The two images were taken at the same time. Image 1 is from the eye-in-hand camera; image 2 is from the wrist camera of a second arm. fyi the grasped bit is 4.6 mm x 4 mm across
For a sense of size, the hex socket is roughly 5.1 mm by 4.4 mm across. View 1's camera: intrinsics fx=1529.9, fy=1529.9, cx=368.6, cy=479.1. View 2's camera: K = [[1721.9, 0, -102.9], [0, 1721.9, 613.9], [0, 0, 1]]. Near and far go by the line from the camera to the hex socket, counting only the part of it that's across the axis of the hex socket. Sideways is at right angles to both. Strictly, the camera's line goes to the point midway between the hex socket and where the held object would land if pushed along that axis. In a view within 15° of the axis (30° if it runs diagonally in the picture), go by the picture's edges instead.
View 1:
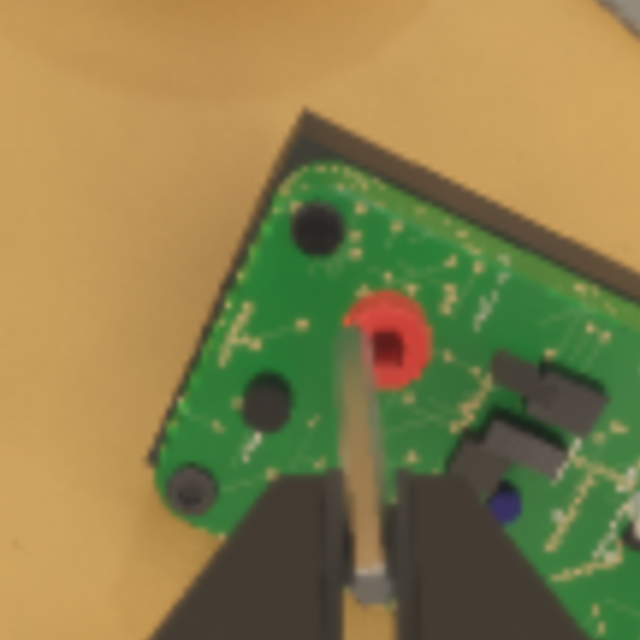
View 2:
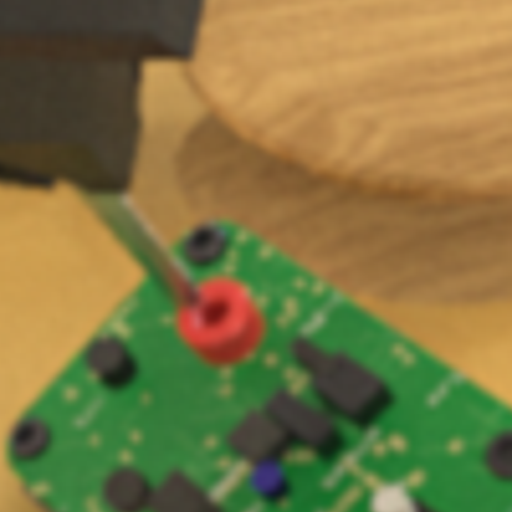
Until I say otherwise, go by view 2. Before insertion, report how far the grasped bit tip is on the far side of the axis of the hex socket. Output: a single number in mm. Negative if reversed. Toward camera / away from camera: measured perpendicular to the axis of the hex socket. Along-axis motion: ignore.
4

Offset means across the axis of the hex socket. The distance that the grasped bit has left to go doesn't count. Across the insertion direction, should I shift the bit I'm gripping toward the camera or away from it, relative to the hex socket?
I should shift it toward the camera.

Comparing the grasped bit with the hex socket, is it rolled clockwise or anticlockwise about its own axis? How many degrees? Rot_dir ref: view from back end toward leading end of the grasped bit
Can't tell exactly from this view: probably between 22.0° clockwise and 15.0° anticlockwise. A closer look or another angle would help.

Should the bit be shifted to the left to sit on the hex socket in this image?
No

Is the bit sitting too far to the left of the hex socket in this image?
Yes

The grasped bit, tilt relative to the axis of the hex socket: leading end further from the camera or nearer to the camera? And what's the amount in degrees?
further, 5.0°

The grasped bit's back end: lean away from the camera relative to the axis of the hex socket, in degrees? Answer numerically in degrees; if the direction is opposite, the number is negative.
-5.0
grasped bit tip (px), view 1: (351, 339)
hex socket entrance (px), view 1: (386, 349)
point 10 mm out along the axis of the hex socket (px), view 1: (386, 378)
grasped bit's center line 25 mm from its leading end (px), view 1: (359, 433)
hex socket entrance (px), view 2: (212, 311)
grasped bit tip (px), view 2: (188, 298)
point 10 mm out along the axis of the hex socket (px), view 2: (186, 275)
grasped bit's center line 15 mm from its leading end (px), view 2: (149, 252)
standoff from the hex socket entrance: 0 mm
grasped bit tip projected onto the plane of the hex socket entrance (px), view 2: (189, 299)
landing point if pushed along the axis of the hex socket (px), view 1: (351, 338)
